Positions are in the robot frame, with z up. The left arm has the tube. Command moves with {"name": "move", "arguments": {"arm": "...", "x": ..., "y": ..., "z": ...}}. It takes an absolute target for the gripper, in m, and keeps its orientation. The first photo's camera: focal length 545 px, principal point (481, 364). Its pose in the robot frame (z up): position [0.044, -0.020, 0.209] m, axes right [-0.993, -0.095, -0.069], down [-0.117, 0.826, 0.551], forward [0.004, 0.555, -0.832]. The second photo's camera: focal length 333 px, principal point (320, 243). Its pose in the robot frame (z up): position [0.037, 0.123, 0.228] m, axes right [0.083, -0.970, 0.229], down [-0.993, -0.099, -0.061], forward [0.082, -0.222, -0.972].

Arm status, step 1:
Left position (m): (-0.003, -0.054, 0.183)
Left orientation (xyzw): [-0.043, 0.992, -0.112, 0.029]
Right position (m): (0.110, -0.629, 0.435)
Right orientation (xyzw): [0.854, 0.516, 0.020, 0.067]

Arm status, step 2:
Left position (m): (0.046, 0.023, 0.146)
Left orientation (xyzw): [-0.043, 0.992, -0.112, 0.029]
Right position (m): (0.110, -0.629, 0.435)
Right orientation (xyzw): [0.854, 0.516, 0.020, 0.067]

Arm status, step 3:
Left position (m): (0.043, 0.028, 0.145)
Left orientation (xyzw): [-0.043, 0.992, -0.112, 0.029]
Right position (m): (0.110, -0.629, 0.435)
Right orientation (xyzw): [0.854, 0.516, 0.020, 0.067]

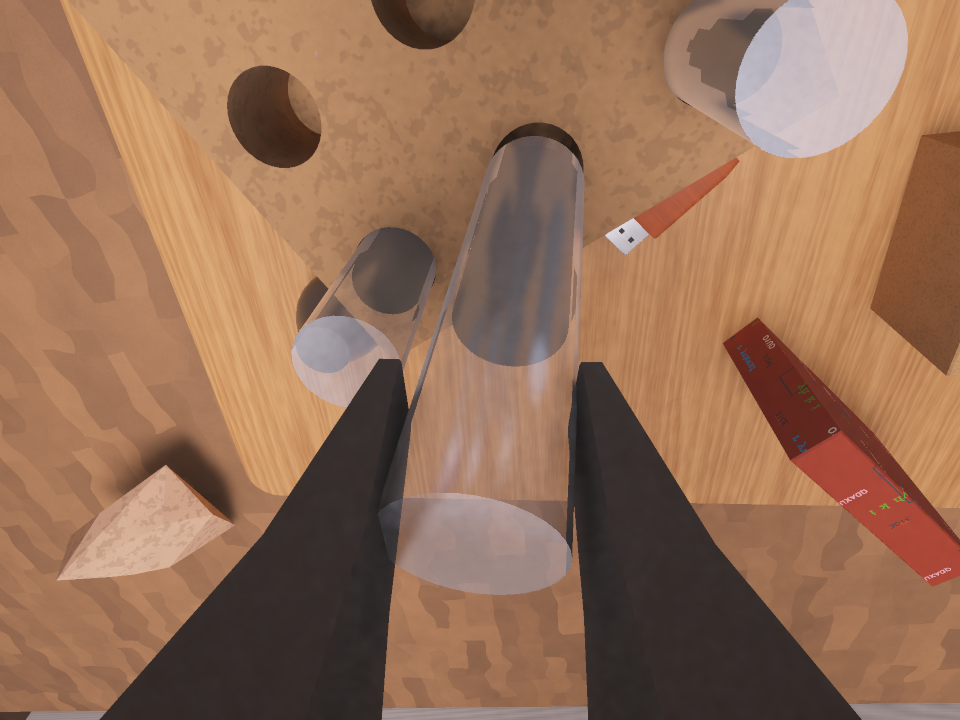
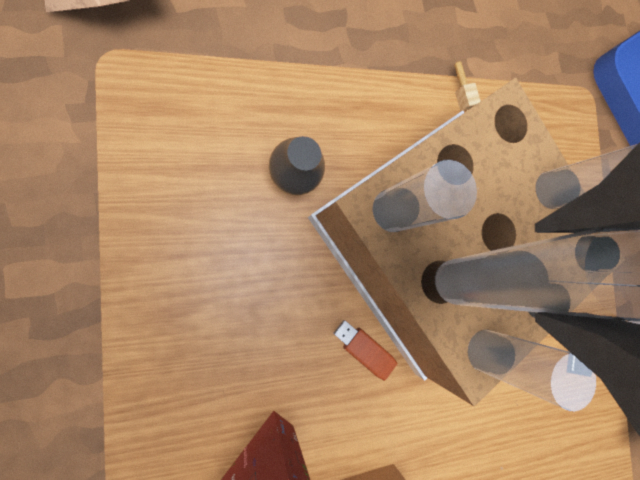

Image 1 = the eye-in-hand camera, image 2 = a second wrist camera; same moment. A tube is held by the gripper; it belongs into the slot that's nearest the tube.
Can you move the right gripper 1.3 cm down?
{"name": "move", "arguments": {"arm": "right", "x": 0.110, "y": -0.629, "z": 0.422}}
